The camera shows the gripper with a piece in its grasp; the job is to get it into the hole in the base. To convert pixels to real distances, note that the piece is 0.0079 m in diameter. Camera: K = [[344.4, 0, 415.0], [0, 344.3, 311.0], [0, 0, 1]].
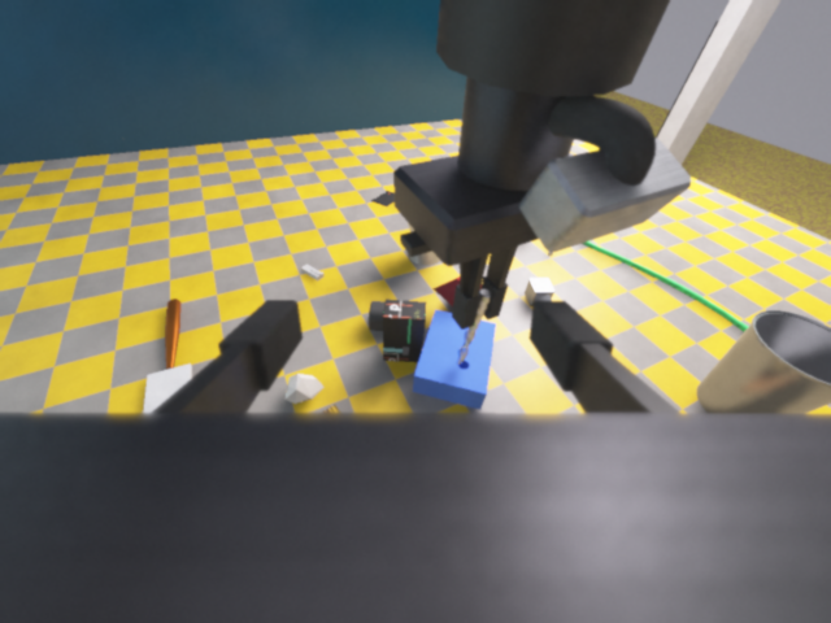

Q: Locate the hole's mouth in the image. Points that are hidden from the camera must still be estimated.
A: (463, 364)
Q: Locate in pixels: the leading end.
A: (459, 361)
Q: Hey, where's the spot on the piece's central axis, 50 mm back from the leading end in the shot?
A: (476, 316)
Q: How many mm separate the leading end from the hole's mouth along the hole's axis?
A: 5.7 mm
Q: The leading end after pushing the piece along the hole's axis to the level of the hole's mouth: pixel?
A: (458, 366)
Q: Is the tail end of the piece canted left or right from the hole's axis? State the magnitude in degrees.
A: Right, 4°
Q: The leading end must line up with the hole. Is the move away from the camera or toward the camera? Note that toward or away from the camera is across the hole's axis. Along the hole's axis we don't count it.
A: Away
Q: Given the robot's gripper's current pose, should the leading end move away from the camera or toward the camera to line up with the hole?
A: Away
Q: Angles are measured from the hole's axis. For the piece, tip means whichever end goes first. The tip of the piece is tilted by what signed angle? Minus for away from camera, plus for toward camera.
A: +4°
